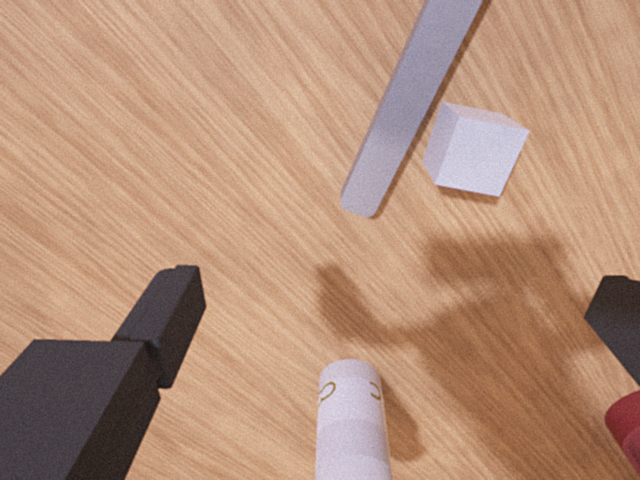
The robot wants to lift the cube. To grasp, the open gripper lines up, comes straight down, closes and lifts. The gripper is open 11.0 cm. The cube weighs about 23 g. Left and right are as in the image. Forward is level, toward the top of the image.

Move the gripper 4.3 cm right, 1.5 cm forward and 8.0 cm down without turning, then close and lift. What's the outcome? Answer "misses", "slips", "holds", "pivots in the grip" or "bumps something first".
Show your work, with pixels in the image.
Open fingertips: (347, 151) and (599, 155)
Their height above the table: 2.1 cm
Way in: clear.
The fingers overlap it by 0.9 cm from their tips.
Width at the pads: 3.1 cm
Once gripped, the pads press on it about 5° from head-on.
Weight: about 23 g
Center of mass: (469, 147), 0.1 cm horizontally from the middle of where it's gripped
The pads can hold that.
Answer: holds

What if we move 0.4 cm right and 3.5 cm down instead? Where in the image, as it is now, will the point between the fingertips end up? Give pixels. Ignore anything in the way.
(393, 231)

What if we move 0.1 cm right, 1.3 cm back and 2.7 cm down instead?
(385, 275)

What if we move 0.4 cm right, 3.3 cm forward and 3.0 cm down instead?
(405, 147)

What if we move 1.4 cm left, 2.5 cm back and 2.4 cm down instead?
(342, 303)

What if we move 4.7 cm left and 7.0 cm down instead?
(266, 190)

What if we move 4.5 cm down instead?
(379, 218)

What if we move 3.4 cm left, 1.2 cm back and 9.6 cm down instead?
(301, 192)
